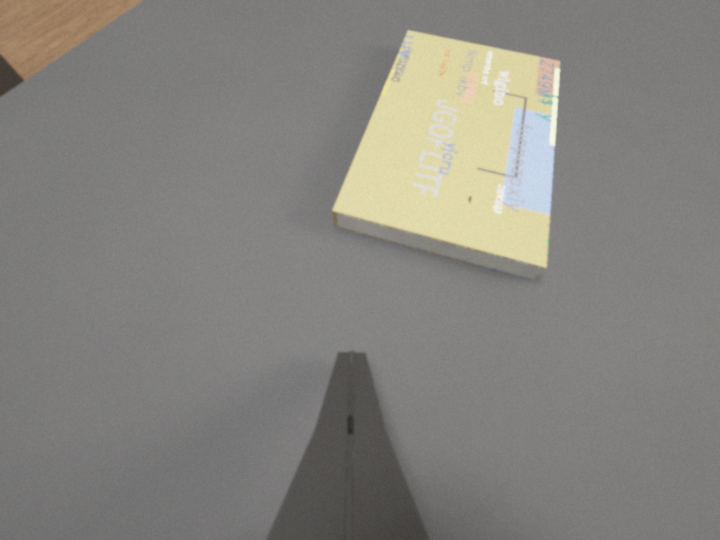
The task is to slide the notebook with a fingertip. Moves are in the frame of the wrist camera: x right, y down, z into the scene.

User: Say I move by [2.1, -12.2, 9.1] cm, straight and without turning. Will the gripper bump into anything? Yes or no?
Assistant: Yes

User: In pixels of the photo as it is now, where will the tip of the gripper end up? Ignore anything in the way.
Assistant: [388, 131]

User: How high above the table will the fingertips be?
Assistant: -1.9 cm

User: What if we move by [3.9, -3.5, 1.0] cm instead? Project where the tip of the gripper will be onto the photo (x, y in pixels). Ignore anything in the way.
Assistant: [450, 264]
